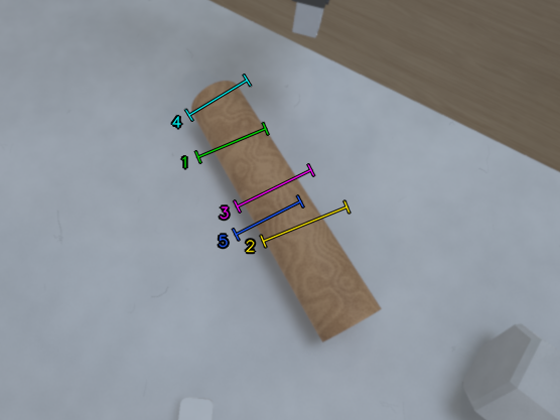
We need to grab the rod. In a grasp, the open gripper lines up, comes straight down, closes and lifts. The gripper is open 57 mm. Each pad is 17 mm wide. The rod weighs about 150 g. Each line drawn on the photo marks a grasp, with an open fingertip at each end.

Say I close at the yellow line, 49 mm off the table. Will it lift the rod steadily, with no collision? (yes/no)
no
